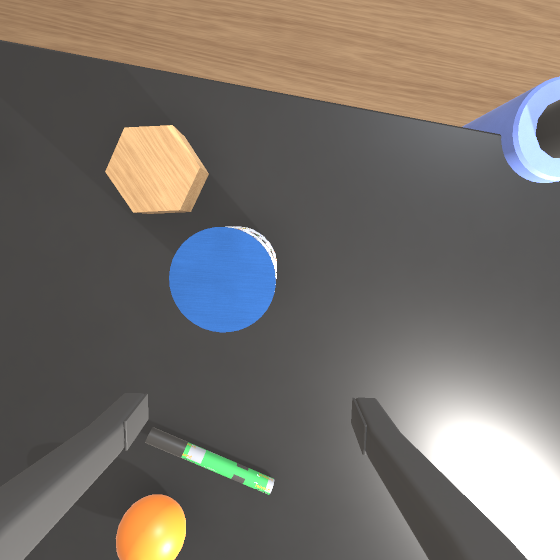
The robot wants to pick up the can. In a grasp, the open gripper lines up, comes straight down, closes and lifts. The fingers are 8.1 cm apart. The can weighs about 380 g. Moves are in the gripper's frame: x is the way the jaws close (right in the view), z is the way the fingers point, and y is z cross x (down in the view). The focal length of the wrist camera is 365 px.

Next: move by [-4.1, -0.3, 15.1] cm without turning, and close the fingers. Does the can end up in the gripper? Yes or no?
No

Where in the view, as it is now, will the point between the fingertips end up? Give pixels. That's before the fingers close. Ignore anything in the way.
[213, 311]

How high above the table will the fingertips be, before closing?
7.2 cm

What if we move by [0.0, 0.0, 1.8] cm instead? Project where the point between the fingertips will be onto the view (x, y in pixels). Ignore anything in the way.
[253, 388]
